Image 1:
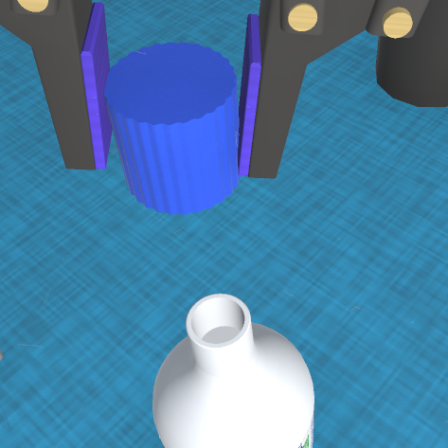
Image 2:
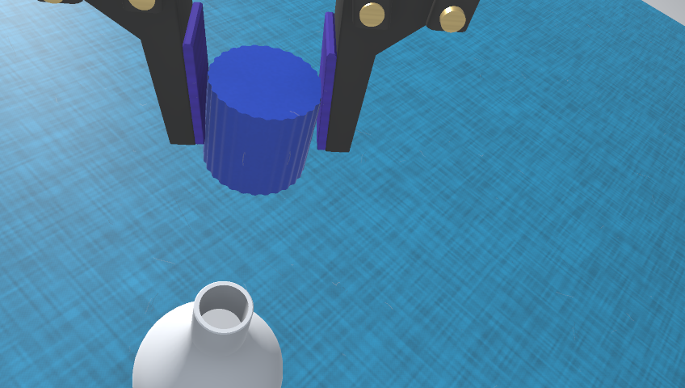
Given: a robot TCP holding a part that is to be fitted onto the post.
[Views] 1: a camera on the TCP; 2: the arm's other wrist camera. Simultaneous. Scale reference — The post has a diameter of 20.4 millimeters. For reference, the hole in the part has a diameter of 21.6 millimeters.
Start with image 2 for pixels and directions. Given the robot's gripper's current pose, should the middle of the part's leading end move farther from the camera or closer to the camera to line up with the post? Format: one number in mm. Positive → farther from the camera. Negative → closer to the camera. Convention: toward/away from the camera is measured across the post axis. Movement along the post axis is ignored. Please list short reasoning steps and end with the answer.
Image 2: leading end at (254, 156), post at (224, 306)
Image 1: leading end at (184, 171), post at (218, 320)
Let g be the gap along the axis, d the offset away from image 2's camera, and s the offset to the right in image 2
s ≈ -0.5 mm
In image 2 it looks 37.7 mm out along the axis: 0.48 g + 0.88 d = 37.7
In image 1 it looks 33.5 mm out along the axis: 0.53 g - 0.82 d + 0.23 s = 33.5
Solving: g = 70.3 mm, d = 4.5 mm
Final answer: -4.5
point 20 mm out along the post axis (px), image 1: (210, 283)
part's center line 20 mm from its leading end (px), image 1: (172, 99)
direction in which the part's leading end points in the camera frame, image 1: [0.01, 0.63, 0.77]
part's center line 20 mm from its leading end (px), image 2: (264, 95)
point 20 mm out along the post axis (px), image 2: (230, 276)
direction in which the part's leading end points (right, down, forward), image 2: [-0.23, 0.63, 0.74]
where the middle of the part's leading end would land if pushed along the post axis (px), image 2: (225, 293)
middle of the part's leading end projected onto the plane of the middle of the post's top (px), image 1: (217, 333)
